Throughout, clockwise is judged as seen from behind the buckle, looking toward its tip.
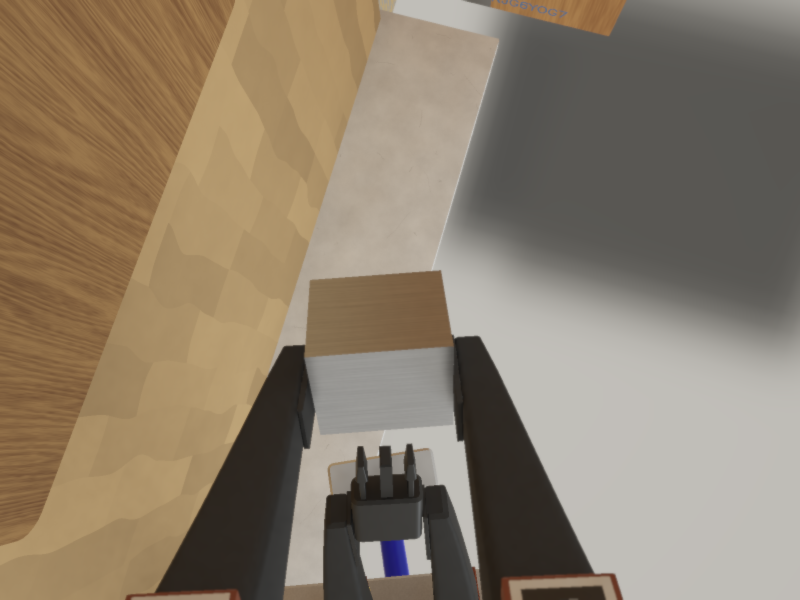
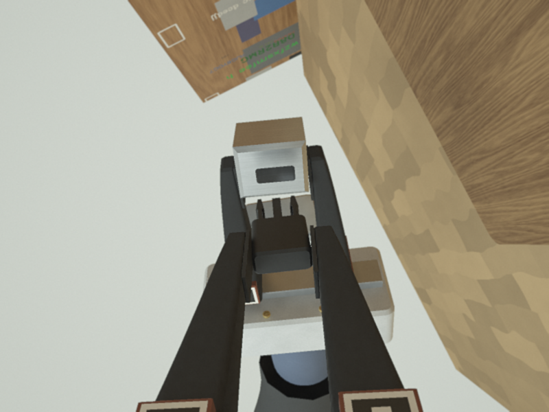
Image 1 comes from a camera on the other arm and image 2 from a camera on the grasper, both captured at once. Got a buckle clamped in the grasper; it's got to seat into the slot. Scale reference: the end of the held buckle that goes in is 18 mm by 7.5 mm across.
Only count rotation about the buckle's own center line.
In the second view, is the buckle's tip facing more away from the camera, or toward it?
Away
